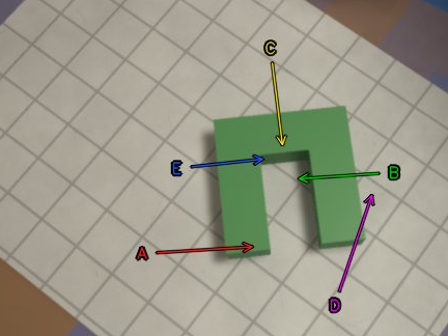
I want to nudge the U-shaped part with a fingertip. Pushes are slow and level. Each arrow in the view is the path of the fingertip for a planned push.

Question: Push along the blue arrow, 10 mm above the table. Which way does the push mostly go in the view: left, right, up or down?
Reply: right

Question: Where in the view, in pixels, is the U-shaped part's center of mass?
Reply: (286, 175)

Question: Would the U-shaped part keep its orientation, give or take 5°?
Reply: No.
